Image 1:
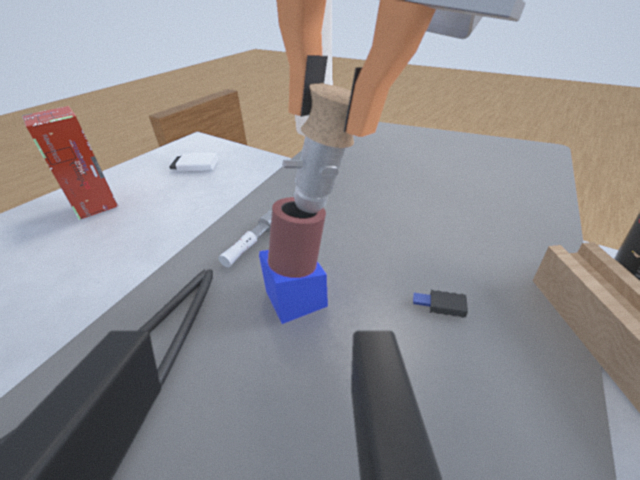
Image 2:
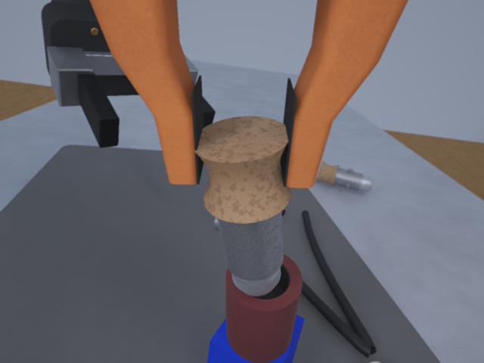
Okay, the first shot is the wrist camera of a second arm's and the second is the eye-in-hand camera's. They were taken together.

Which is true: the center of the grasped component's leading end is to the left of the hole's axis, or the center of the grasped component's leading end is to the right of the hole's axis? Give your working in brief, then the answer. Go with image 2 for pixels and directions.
Leading end at (257, 280), hole at (264, 276)
Gap along the axis ≈ 2.6 mm
Pushed straight in, it lands at (256, 284)
Its miss has a component of 6.5 px left
Scale that way ≈ 2.55 px/mm
Offset = 6.5 / 2.55 = 2.5 mm
Final answer: left

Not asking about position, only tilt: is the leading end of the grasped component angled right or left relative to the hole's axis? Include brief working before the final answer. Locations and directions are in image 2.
Leading end at (257, 280)
50 mm back along its center line: (244, 172)
If it were straight, that would be at (265, 171)
The difference has a component of 21.0 px left
At about 3.36 px/mm, that's 21.0 / 3.36 = 6.2 mm
Its tail end leans asin(6.2 / 50) = 7° that way, so its leading end points right
Final answer: right

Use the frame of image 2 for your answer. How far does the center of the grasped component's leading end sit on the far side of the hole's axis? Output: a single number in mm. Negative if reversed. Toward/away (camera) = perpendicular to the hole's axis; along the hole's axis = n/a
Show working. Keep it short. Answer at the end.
Image 2: leading end at (257, 280), hole at (264, 276)
Image 1: leading end at (308, 205), hole at (299, 209)
Let g be the gap along the axis, d the offset away from image 2's camera, and s the offset to the right in image 2
s ≈ -2.6 mm
In image 2 it looks -1.7 mm out along the axis: 0.63 g + 0.78 d + 0.01 s = -1.7
In image 1 it looks 3.1 mm out along the axis: 0.88 g - 0.36 d + 0.31 s = 3.1
Solving: g = 2.7 mm, d = -4.3 mm
Final answer: -4.3
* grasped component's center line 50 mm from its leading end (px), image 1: (332, 119)
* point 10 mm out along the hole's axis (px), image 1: (301, 193)
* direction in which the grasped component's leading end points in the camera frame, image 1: [-0.25, 0.76, 0.59]
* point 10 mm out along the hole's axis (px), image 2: (265, 259)
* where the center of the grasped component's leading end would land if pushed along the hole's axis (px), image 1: (307, 209)
